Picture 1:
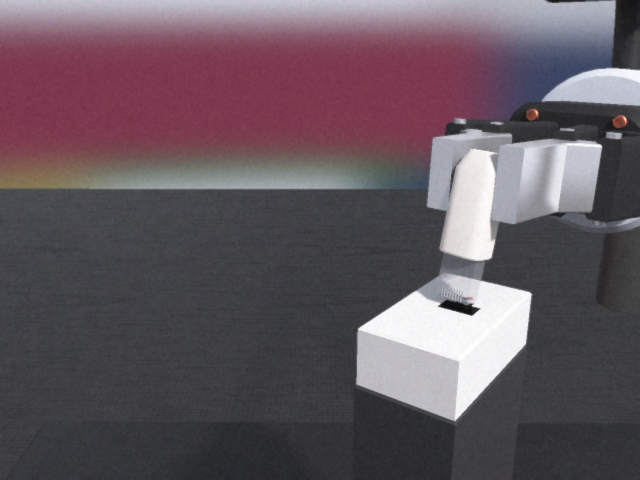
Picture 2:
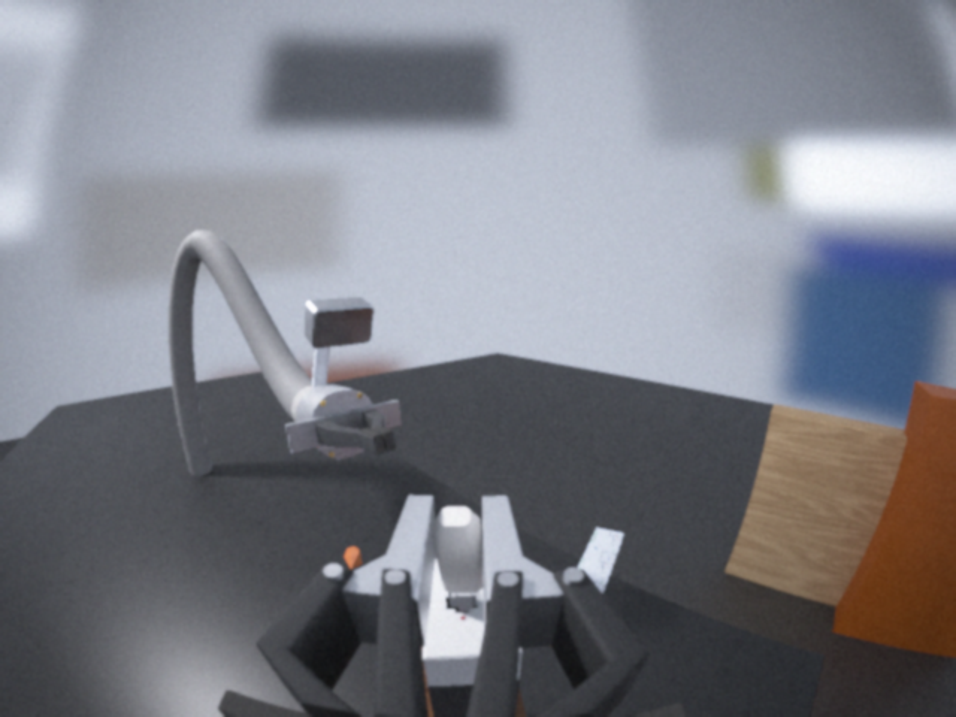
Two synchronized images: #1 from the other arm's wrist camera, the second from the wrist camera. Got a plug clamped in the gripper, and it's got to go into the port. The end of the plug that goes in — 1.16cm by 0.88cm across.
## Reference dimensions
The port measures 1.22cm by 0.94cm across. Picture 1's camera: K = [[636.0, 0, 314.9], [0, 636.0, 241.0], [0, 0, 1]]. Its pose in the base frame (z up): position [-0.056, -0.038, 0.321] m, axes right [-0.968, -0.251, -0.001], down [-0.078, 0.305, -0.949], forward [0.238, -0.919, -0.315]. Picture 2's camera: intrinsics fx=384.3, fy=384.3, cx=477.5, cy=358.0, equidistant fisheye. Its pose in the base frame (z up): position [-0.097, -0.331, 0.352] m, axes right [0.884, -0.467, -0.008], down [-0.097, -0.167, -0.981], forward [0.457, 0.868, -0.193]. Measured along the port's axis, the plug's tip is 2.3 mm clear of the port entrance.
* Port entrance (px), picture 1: (458, 307)
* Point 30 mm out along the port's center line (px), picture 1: (465, 218)
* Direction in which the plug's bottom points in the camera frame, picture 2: [0.05, 0.93, 0.37]
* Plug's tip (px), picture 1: (455, 298)

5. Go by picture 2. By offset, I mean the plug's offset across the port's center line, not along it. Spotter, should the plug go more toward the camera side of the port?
No

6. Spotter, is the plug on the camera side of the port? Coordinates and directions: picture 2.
Yes
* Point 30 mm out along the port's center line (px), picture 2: (458, 545)
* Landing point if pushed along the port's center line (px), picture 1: (455, 305)
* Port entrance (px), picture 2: (461, 602)
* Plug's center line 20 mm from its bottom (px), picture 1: (468, 239)

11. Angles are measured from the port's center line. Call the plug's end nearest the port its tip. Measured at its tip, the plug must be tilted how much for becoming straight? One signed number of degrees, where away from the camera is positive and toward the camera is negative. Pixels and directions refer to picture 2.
-11°

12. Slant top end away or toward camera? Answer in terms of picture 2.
away
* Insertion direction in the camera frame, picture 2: [0.01, 0.98, 0.19]

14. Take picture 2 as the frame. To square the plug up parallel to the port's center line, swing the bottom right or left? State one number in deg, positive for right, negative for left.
-3

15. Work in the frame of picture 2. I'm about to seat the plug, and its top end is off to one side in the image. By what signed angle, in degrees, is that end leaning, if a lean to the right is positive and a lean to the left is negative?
-3°
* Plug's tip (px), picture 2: (466, 600)
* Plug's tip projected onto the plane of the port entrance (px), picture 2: (466, 604)
